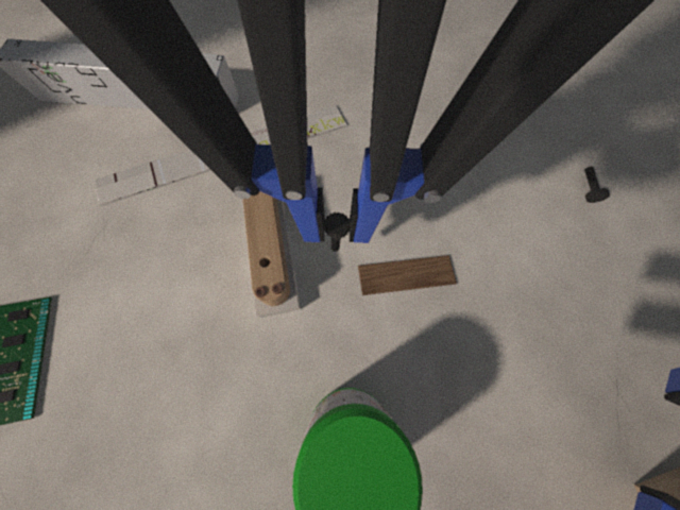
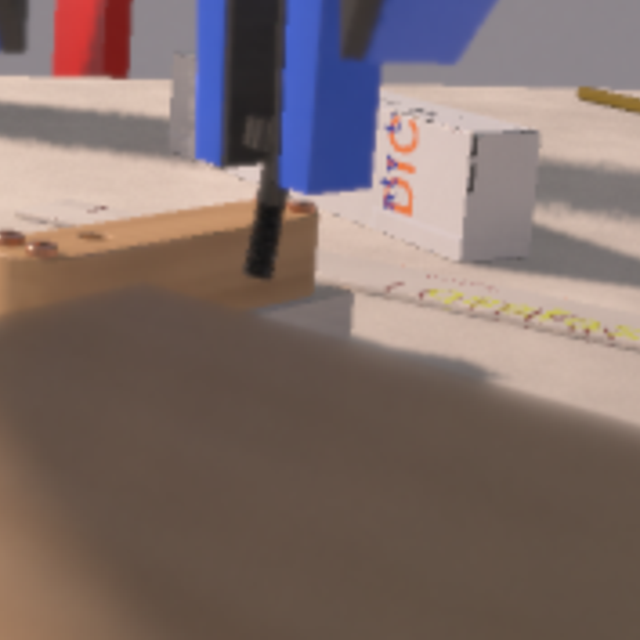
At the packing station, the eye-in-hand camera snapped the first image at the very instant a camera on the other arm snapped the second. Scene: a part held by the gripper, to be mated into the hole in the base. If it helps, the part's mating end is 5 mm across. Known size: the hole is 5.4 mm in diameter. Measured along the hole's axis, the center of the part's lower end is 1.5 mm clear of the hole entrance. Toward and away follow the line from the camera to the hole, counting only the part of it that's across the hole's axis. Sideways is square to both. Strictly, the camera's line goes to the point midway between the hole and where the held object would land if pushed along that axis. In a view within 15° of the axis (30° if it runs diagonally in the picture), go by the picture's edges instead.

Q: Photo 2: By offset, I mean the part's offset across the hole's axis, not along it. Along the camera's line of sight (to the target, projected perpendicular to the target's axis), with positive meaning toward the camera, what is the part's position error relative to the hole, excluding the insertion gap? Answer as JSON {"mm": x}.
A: {"mm": 26.4}
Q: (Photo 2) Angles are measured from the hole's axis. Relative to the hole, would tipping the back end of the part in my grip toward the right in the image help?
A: No
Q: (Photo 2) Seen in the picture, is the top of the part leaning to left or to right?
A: right
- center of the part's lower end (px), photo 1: (335, 247)
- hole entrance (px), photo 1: (265, 262)
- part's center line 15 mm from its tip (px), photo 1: (336, 233)
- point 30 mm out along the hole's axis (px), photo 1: (247, 240)
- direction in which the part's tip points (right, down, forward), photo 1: [-0.06, 0.44, 0.90]
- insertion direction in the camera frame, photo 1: [-0.02, 0.33, 0.94]
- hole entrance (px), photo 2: (95, 236)
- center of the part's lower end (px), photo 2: (257, 275)
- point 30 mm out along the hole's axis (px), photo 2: (103, 61)
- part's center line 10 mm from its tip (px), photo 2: (269, 212)
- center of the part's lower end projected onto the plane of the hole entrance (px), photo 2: (256, 284)
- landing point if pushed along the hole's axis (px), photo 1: (335, 248)
